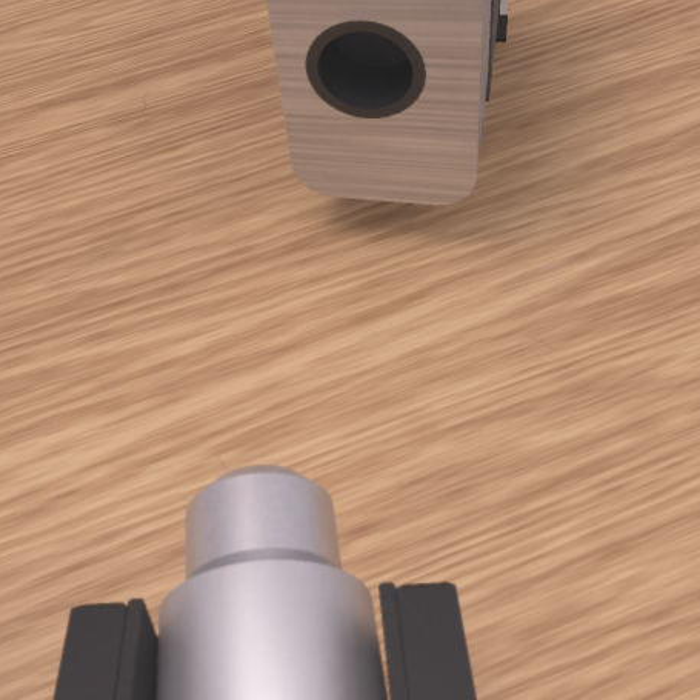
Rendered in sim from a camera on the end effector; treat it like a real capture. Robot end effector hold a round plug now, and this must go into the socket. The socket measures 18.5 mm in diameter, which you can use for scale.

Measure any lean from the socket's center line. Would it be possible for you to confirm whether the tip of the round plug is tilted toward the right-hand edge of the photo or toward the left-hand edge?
It is tilted toward the left-hand edge.
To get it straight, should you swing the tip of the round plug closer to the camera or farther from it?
closer
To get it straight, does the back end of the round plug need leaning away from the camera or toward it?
Away from the camera
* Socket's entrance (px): x=364, y=71
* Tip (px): x=258, y=492
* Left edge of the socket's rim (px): x=318, y=59
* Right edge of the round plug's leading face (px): x=308, y=493
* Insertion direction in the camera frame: [0.25, -0.66, 0.70]
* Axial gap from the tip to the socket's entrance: 87 mm
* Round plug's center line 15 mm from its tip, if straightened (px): x=224, y=619
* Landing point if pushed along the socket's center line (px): x=371, y=70
